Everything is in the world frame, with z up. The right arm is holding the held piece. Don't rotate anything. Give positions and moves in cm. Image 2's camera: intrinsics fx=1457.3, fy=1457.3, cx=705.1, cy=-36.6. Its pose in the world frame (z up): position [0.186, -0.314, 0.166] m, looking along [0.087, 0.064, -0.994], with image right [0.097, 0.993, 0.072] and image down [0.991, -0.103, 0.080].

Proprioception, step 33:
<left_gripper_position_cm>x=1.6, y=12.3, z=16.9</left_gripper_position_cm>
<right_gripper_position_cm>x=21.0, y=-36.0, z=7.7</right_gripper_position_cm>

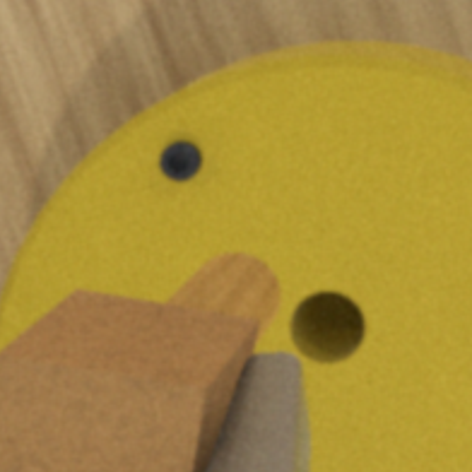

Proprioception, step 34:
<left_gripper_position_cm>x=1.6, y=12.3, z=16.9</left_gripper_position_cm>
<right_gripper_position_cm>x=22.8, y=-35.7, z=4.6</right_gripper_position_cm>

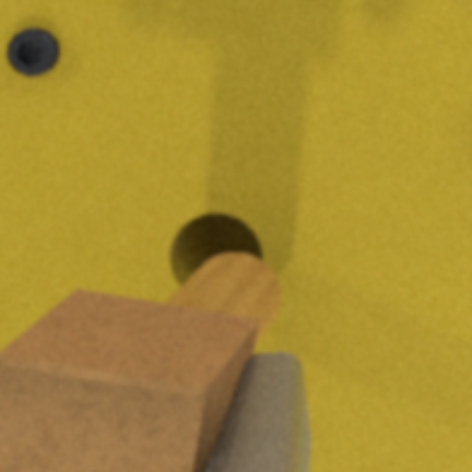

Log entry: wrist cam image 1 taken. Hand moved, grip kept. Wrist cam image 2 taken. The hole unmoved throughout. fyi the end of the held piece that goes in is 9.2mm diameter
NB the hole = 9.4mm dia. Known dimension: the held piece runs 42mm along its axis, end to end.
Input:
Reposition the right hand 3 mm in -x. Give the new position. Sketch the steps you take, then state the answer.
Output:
Now at x=22.8, y=-35.7, z=4.6
Move by x=-0.3, y=0.0, z=0.0
x: 22.8 - 0.3 = 22.5
y: -35.7 + 0.0 = -35.7
z: 4.6 + 0.0 = 4.6
Answer: x=22.5, y=-35.7, z=4.6

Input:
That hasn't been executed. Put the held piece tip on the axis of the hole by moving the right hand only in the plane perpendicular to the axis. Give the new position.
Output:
x=22.5, y=-36.0, z=4.6
